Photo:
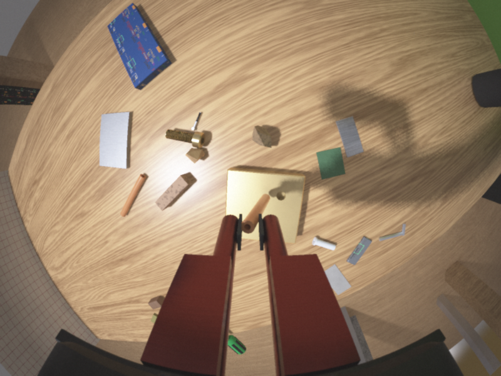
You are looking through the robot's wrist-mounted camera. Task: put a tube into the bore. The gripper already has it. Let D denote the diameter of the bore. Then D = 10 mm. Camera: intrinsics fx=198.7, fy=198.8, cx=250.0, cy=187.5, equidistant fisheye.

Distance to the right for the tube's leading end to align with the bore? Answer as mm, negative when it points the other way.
16.4
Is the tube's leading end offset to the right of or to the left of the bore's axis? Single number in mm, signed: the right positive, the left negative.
-16.4
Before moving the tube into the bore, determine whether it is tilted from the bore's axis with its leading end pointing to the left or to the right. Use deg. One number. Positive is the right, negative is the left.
7
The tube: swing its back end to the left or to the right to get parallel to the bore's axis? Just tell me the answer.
right
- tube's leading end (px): x=265, y=198
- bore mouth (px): x=281, y=195
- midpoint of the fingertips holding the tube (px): x=250, y=220
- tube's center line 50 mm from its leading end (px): x=255, y=214
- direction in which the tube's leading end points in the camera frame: [0.22, -0.19, 0.96]
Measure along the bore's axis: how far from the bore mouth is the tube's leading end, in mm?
Can't tell exactly from nearly end-on: about 6 to 28 mm. A side view would settle it.
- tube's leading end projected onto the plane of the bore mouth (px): x=265, y=194
